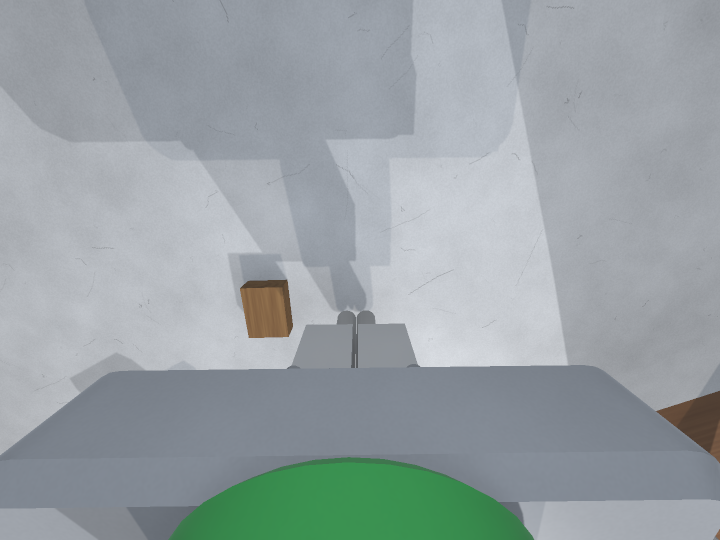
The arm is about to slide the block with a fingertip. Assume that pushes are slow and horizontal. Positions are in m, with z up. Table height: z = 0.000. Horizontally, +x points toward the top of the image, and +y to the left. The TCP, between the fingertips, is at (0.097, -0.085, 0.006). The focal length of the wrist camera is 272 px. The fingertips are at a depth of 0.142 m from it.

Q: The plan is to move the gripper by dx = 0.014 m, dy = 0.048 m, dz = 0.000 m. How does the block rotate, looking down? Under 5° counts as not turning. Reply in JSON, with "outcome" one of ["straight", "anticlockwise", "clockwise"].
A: {"outcome": "anticlockwise"}

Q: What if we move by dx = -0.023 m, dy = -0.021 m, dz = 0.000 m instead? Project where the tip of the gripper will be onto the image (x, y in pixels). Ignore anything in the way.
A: (395, 358)

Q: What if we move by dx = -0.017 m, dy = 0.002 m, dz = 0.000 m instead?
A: (353, 349)

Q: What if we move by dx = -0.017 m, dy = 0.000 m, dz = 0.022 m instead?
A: (356, 378)
